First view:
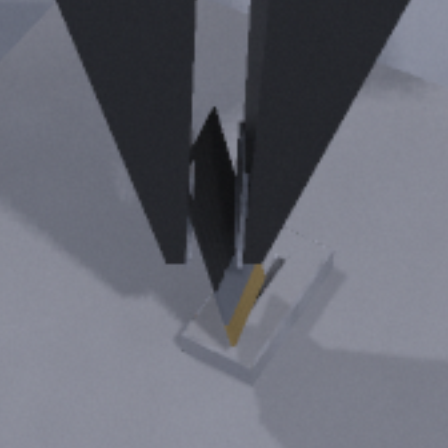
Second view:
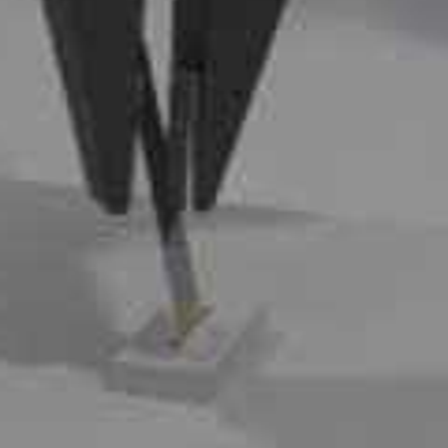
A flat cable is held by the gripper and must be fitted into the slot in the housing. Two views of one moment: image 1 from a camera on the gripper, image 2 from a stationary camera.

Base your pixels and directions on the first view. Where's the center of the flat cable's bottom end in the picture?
(248, 311)
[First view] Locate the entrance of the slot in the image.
(258, 289)
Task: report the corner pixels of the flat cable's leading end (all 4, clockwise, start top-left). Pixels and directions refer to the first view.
(261, 276), (265, 276), (235, 347), (231, 346)
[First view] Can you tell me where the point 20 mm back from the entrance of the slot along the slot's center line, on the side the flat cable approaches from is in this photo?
(256, 185)
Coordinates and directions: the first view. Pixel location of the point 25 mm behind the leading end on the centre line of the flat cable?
(203, 163)
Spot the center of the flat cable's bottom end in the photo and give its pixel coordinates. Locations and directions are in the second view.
(190, 321)
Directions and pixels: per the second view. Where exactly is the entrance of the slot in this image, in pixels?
(191, 325)
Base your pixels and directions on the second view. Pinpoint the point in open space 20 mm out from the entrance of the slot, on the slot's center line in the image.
(192, 140)
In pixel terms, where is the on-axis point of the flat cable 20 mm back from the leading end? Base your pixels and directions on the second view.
(151, 133)
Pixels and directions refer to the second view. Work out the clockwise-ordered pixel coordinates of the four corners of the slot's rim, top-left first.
(204, 304), (214, 305), (178, 346), (168, 345)
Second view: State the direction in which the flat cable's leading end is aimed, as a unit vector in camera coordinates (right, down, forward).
[0.21, 0.90, 0.38]
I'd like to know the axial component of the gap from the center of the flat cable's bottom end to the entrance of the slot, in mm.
2.5 mm
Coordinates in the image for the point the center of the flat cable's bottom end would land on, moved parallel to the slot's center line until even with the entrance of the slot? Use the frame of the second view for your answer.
(190, 344)
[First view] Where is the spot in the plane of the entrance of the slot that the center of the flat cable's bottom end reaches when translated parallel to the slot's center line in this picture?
(249, 322)
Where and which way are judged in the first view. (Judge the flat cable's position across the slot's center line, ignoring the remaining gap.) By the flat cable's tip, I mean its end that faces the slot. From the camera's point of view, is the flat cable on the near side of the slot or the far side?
The near side.
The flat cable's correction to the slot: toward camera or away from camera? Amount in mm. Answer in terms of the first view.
Away from camera, 5.0 mm.
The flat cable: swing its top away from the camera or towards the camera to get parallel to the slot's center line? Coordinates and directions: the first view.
Towards
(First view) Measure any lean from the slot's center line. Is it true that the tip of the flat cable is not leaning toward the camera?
No
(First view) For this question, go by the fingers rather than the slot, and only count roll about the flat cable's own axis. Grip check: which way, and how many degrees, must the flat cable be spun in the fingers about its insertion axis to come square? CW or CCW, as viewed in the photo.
CCW 23°
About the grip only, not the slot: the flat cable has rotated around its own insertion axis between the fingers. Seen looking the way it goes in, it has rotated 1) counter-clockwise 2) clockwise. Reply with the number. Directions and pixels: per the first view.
2
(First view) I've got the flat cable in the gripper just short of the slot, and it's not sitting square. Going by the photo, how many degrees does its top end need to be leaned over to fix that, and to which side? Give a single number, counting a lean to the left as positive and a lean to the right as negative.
-10°
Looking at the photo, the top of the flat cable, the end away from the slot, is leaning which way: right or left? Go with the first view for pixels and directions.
left
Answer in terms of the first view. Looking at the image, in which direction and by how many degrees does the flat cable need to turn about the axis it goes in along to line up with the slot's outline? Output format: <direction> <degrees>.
clockwise 11
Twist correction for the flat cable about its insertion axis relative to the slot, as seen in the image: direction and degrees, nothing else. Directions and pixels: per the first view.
clockwise 11°
